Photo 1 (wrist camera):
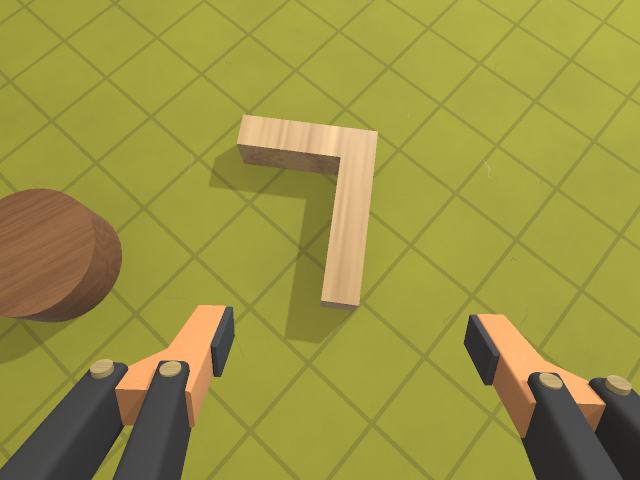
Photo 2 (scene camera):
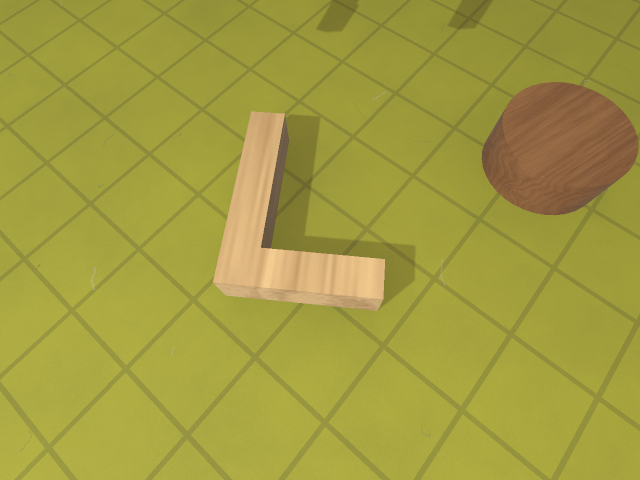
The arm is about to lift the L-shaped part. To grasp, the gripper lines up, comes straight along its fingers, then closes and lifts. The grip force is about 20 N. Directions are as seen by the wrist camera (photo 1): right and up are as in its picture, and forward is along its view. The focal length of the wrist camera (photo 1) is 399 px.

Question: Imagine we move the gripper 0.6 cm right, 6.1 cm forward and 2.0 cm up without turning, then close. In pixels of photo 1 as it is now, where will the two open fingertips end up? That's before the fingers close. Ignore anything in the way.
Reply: (276, 249) and (430, 254)

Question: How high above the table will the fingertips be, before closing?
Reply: 3.4 cm

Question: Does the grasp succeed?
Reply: No.
